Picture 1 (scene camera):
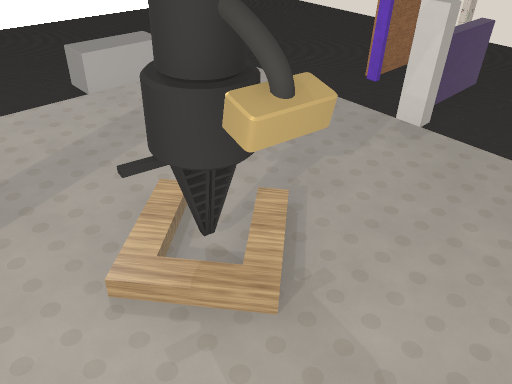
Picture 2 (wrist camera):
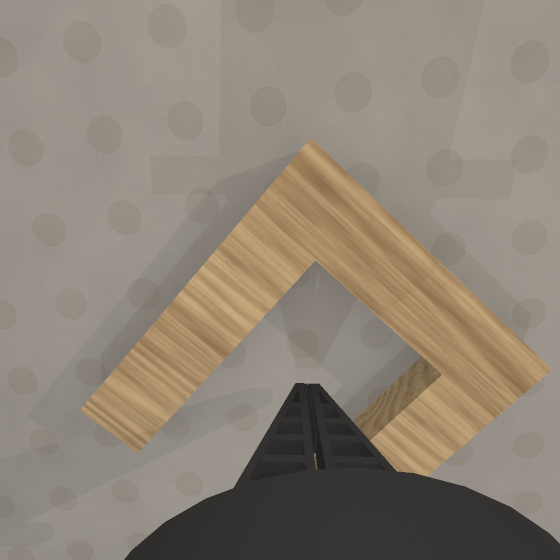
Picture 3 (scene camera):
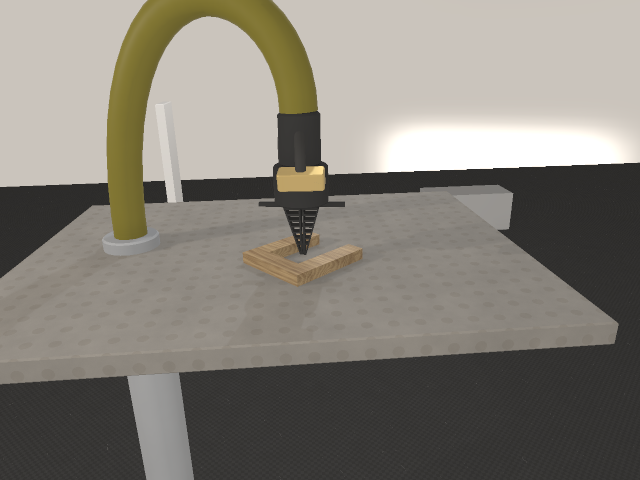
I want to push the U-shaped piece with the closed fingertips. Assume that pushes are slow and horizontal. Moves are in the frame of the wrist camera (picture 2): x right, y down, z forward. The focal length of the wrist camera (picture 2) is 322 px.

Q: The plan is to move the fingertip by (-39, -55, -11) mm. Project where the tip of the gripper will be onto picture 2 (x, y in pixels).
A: (206, 255)

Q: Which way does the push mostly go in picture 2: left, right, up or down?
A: up

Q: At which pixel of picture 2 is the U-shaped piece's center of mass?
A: (325, 362)

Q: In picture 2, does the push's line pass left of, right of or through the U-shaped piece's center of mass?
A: Left of it

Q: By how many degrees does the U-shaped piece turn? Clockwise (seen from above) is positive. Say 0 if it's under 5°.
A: 10
